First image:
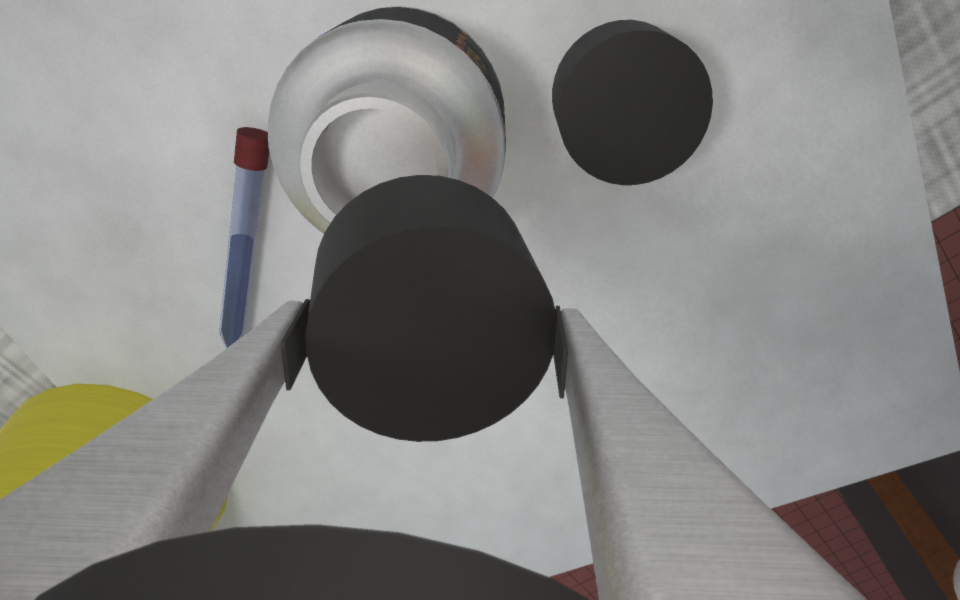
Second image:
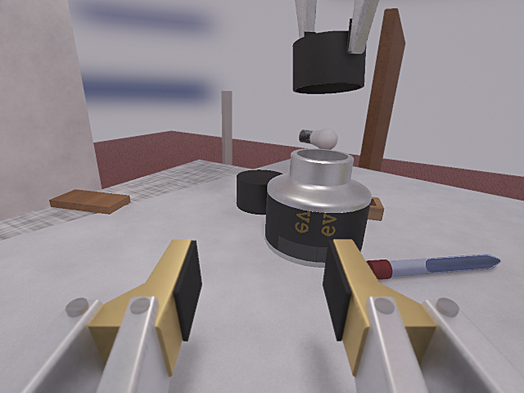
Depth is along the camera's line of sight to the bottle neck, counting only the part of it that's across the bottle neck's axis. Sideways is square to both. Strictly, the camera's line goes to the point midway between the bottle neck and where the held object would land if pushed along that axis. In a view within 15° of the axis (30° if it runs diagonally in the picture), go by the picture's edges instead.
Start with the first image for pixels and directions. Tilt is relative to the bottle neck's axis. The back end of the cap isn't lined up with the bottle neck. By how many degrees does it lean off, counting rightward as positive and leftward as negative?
+9°
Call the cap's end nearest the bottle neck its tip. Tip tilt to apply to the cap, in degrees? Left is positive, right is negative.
-9°
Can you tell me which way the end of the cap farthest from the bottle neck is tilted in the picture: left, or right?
Right
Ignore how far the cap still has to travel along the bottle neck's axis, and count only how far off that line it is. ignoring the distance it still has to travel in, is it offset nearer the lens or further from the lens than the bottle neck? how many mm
further from the lens, 4.3 mm
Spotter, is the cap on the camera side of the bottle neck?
No
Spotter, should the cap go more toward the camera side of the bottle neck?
Yes
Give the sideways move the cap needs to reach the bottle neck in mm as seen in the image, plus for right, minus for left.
-19.9 mm
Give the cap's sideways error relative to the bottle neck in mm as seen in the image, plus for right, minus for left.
+19.9 mm
